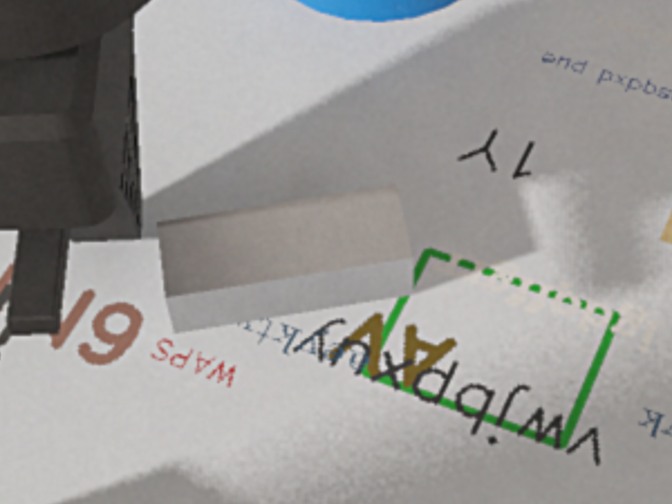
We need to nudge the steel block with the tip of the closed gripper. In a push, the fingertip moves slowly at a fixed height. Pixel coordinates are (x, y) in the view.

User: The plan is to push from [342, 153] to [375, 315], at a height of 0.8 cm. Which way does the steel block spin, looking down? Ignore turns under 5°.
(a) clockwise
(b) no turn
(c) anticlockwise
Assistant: a

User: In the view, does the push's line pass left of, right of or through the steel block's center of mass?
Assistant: Right of it

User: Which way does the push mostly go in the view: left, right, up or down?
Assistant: down
